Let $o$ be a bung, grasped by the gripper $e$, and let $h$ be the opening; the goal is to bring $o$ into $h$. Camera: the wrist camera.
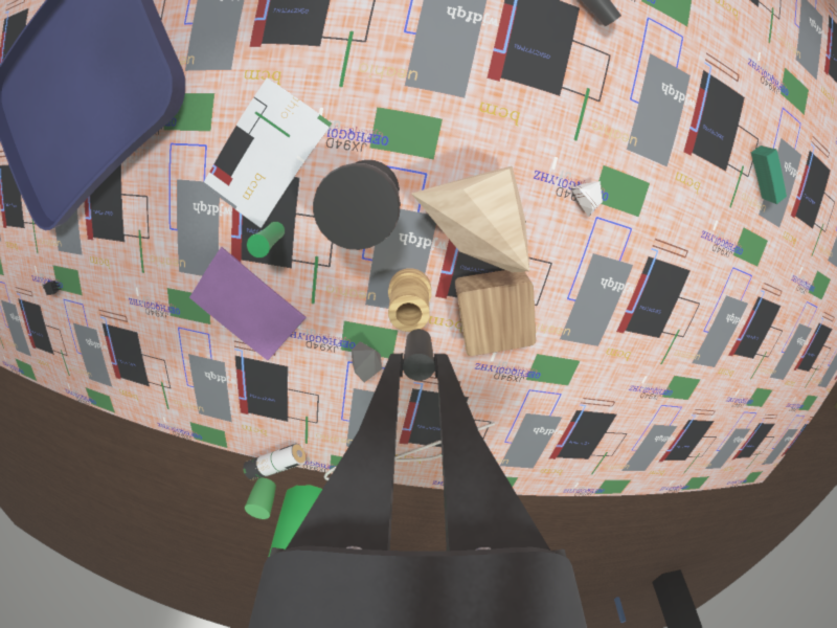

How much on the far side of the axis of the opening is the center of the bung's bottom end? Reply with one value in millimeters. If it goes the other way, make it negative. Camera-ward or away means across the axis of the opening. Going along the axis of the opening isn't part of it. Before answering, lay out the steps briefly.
Tip at (418,339), opening at (408,314)
Gap along the axis ≈ 18.3 mm
Pushed straight in, it lands at (418,324)
Its miss has a component of 9.5 px away from the camera
Scale that way ≈ 1.44 px/mm
Offset = 9.5 / 1.44 = 6.6 mm
Answer: 6.6

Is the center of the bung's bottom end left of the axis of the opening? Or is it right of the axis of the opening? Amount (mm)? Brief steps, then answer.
Tip at (418,339), opening at (408,314)
Gap along the axis ≈ 18.3 mm
Pushed straight in, it lands at (418,324)
Its miss has a component of 10.2 px right
Scale that way ≈ 1.64 px/mm
Offset = 10.2 / 1.64 = 6.2 mm
Answer: right, 6.2 mm
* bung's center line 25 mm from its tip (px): (418,363)
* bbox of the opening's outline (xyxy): [395, 302, 421, 325]
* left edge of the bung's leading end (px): (406,339)
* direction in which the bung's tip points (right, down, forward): [0.00, -0.43, 0.90]
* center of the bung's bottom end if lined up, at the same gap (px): (408,329)
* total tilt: 3 degrees
